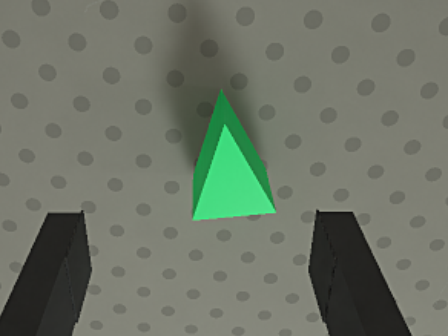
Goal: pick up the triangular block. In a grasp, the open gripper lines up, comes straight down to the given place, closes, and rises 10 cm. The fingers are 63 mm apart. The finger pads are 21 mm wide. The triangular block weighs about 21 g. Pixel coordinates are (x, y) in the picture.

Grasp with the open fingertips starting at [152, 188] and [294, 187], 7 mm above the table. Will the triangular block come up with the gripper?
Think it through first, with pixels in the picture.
Way in: clear.
The fingers overlap it by 28 mm from their tips.
Width at the pads: 32 mm
Once gripped, the pads press on it head-on.
Weight: about 21 g
Center of mass: [228, 165], 12 mm horizontally from the middle of where it's gripped
The pads can hold that.
Answer: Yes
